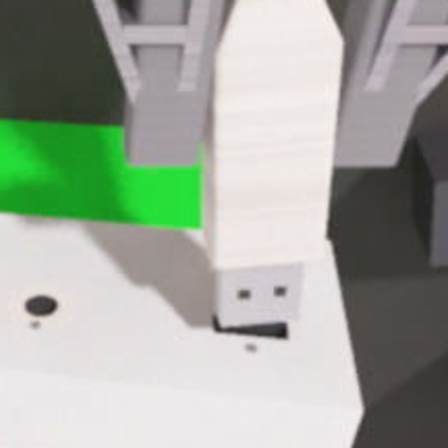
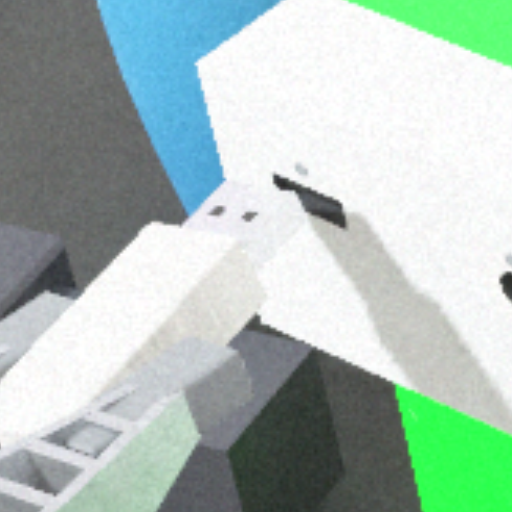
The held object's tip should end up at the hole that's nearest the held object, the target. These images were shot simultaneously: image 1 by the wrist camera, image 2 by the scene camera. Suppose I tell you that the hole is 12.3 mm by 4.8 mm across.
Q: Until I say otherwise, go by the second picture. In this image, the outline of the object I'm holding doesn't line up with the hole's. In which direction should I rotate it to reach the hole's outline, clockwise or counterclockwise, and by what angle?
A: Clockwise, 10.5°.
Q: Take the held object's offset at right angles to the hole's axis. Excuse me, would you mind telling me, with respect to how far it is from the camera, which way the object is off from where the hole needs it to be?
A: Too near the camera
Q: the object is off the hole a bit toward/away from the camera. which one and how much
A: toward, 3 mm
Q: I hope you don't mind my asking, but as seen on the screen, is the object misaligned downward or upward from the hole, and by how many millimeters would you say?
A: Upward, 3 mm
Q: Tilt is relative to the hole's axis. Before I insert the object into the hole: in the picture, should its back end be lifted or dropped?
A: Lifted
